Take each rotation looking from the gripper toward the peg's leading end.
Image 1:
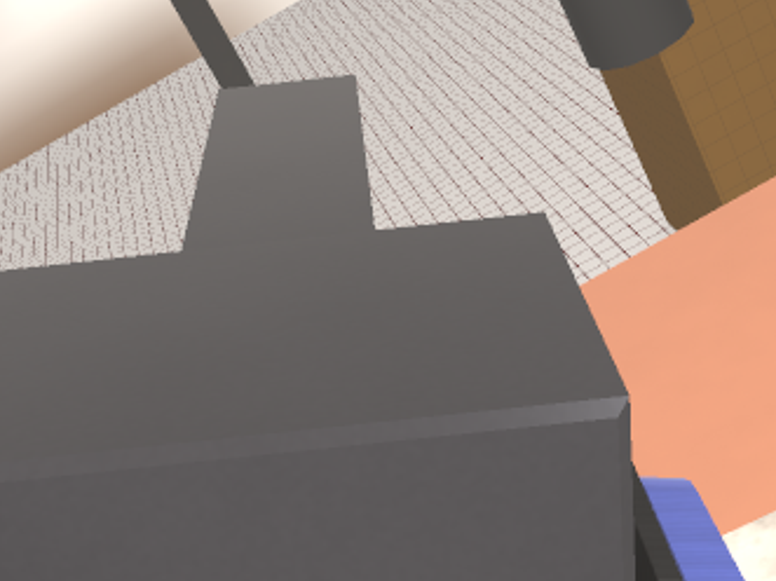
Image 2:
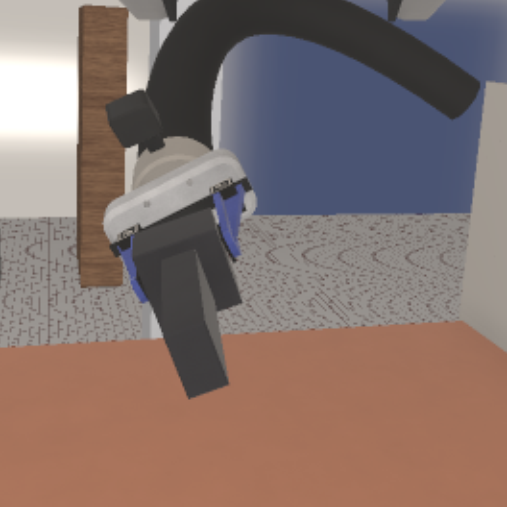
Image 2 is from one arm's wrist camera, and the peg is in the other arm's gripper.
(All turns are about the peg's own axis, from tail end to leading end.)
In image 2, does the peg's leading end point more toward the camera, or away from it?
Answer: Toward
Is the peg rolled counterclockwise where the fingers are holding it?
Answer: Yes
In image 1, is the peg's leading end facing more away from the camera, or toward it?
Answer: Away
